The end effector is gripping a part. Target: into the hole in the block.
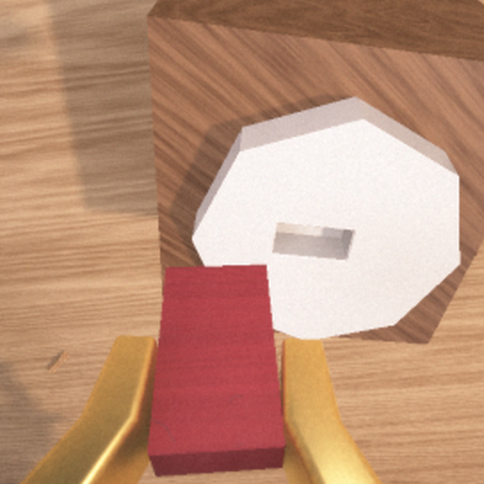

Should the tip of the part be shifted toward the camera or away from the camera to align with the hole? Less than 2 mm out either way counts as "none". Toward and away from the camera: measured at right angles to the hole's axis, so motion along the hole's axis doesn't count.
Away

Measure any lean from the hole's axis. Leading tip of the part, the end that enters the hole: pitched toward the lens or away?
Toward the lens

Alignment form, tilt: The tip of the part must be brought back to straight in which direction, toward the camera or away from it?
The tip must be brought back 4° away from the camera.

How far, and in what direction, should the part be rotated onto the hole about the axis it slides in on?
5 degrees clockwise

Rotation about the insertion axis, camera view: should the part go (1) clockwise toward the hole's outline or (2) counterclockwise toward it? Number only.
1

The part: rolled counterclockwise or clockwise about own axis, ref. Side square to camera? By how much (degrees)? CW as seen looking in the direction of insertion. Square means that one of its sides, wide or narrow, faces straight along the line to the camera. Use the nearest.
3° counterclockwise

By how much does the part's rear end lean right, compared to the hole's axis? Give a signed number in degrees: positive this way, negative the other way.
4

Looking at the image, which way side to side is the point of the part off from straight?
Left

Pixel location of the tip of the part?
(217, 279)

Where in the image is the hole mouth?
(312, 243)

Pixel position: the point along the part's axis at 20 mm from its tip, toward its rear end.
(218, 346)

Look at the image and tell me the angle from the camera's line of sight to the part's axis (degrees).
45

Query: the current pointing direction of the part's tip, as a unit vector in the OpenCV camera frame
[-0.08, -0.74, 0.67]

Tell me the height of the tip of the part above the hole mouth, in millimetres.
54

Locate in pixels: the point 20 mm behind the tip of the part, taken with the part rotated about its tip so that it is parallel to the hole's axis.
(210, 342)

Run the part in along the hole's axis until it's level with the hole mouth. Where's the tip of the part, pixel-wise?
(231, 166)
